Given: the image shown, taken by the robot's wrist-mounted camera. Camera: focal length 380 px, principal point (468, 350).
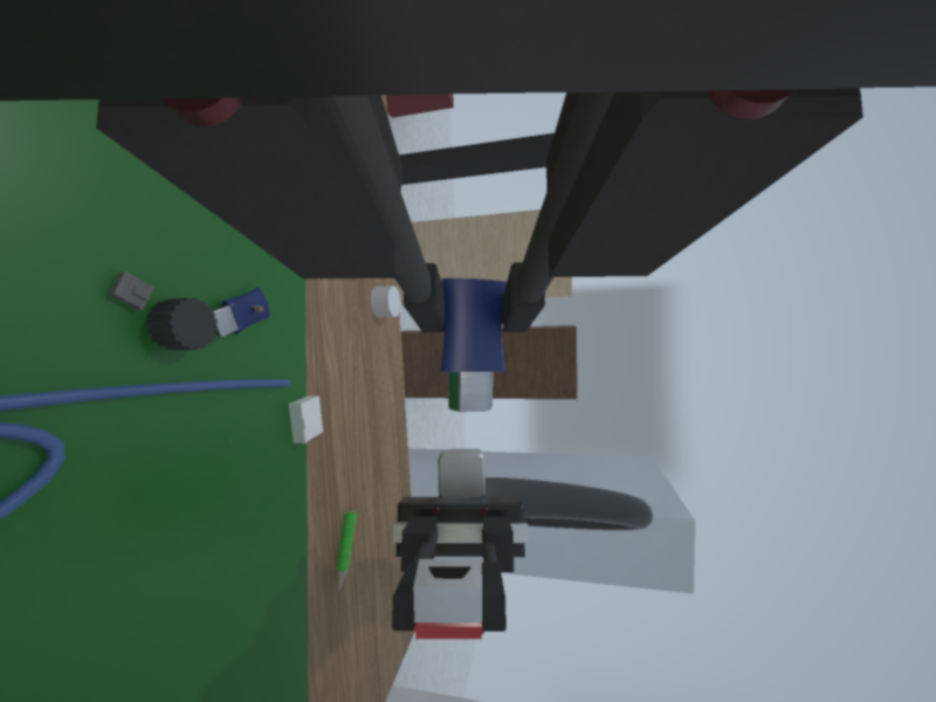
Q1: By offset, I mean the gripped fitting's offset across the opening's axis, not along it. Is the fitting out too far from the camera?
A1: No
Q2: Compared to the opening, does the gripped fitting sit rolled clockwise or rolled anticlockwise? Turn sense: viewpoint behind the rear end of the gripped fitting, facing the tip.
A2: Anticlockwise
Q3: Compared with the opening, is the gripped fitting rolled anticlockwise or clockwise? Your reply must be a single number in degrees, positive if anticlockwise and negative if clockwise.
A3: 14
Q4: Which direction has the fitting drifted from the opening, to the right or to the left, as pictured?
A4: It has drifted to the right.
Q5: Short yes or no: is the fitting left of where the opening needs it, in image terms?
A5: No
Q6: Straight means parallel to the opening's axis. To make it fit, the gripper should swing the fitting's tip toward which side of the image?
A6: Right
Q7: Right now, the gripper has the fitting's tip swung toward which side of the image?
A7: Left
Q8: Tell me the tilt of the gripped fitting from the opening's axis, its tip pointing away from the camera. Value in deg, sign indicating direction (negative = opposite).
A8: -6
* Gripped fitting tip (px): (472, 410)
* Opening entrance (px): (449, 572)
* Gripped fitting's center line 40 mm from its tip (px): (474, 299)
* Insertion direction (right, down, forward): [0.01, 0.99, 0.15]
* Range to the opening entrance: 17.4 cm
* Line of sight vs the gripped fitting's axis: 79°
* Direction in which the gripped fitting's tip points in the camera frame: [-0.02, 1.00, 0.04]
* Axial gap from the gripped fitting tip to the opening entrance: 67.4 mm
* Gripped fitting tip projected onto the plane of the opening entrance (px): (473, 578)
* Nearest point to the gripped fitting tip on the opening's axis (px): (446, 407)
